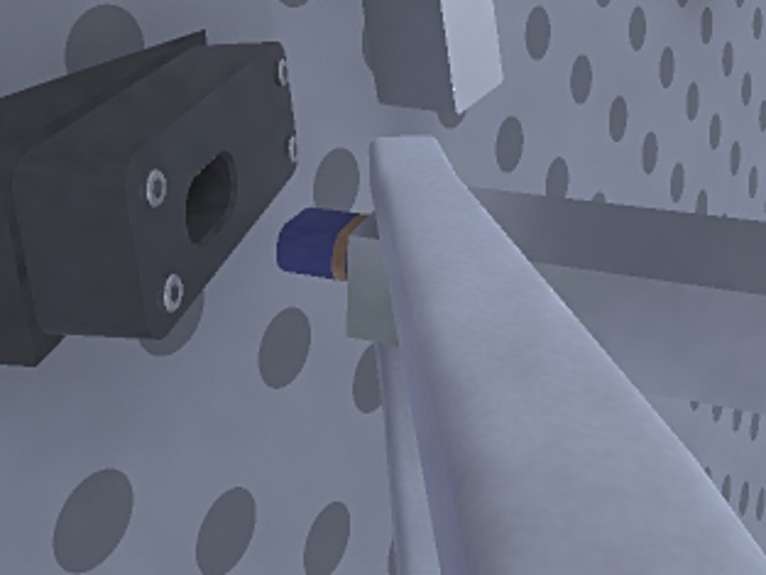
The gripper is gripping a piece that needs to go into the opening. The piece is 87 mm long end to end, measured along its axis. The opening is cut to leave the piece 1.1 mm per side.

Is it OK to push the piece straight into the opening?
Not yet. Tilt the piece's tail end 7° toward the top of the picture, pivoting on its tip. Roll it 8° anticlockwise, as seen from its tail end. Shift the piece 6 mm toward the top of the picture and 10 mm toward the viewer. Then guide it straight in.
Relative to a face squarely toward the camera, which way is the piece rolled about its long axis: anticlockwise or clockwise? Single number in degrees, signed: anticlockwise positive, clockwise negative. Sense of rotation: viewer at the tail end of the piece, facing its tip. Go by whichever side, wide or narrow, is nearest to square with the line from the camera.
21
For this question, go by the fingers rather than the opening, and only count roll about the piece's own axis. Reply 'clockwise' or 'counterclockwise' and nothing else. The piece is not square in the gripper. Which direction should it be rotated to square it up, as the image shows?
counterclockwise
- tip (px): (294, 237)
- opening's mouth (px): (213, 197)
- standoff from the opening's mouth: 9 mm
